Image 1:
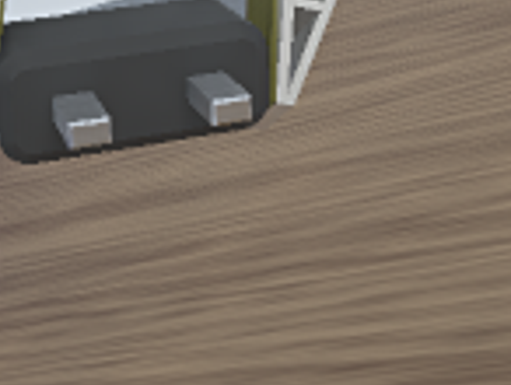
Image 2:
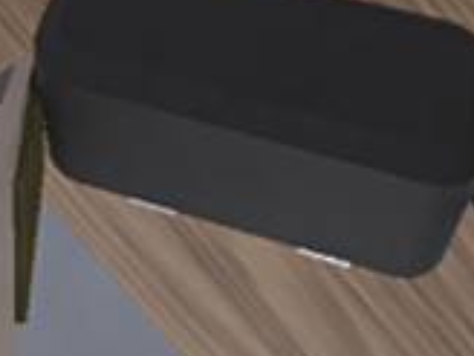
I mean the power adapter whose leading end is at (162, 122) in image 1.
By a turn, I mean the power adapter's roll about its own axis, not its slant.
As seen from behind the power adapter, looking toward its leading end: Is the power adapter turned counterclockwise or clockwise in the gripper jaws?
Clockwise
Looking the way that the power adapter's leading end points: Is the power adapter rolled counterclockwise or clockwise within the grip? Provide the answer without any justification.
Clockwise
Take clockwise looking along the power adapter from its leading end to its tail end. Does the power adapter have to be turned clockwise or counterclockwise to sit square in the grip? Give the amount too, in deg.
Clockwise, 18 deg
